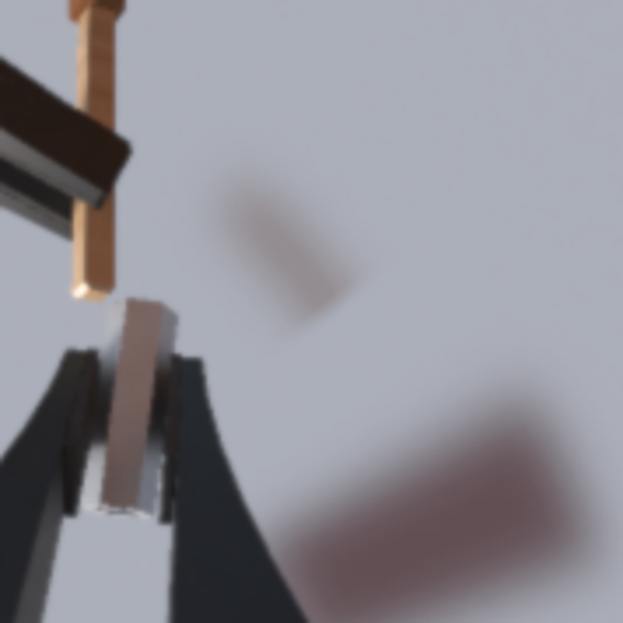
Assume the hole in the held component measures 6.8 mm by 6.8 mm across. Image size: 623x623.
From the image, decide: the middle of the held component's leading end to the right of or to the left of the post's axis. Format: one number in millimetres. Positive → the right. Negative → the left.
9
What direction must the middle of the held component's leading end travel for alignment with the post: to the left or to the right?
left
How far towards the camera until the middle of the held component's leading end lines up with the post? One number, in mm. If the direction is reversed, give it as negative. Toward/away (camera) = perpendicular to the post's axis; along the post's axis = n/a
2
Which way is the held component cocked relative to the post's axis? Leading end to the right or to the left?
right
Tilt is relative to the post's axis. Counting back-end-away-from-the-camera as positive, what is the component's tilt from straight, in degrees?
5 degrees
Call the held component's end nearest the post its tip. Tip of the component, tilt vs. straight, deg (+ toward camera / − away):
5°
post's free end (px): [93, 296]
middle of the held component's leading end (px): [143, 309]
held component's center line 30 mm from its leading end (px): [122, 467]
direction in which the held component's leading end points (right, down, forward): [0.11, -0.96, 0.27]
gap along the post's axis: 2 mm
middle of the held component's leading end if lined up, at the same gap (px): [93, 306]
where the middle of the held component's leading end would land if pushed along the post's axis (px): [143, 299]
